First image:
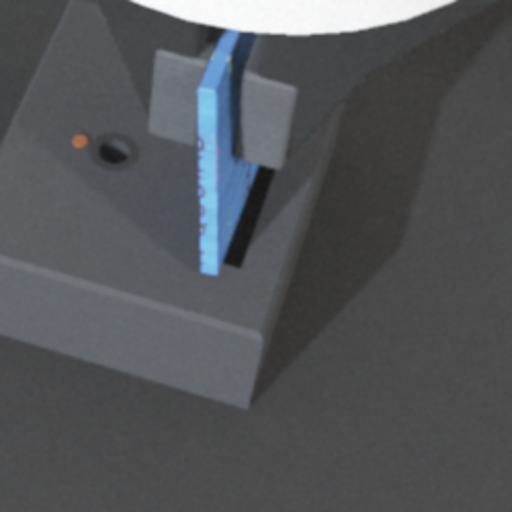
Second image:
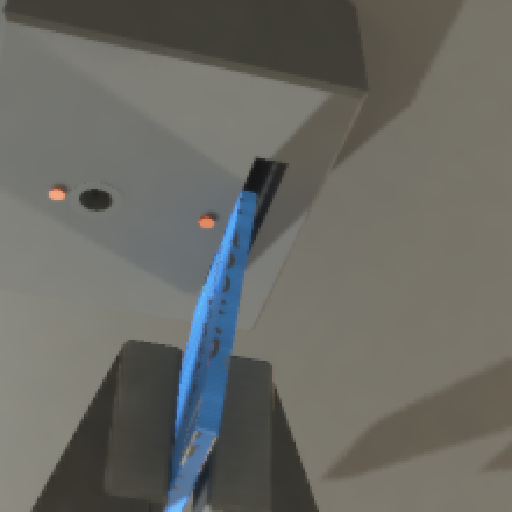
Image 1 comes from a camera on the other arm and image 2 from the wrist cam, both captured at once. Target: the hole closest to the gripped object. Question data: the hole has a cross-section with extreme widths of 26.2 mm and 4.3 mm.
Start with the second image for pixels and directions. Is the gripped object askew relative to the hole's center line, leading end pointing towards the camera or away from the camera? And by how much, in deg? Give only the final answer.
away, 5 deg

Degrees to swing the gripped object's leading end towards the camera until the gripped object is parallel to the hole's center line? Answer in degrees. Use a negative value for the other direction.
5

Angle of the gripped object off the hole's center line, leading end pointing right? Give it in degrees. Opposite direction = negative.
7

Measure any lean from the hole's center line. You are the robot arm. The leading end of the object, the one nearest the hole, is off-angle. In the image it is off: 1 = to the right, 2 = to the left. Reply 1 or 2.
1

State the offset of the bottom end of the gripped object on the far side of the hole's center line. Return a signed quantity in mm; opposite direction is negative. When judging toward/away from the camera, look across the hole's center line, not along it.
4

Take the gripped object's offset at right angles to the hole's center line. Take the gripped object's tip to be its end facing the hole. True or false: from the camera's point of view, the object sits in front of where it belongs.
False
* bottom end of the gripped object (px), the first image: (234, 209)
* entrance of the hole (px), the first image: (251, 191)
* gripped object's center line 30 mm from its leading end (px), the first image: (234, 36)
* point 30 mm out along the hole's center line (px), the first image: (281, 36)
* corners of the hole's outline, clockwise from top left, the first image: (261, 117), (291, 126), (240, 268), (209, 259)
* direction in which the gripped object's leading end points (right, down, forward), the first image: [0.06, 0.65, 0.76]
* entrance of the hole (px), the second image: (243, 227)
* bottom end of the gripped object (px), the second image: (224, 253)
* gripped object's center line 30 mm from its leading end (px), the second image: (180, 480)
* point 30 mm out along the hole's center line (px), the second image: (237, 466)
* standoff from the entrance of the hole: 1 mm
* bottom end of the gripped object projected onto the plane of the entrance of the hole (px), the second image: (225, 247)
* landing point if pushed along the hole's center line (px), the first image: (233, 213)
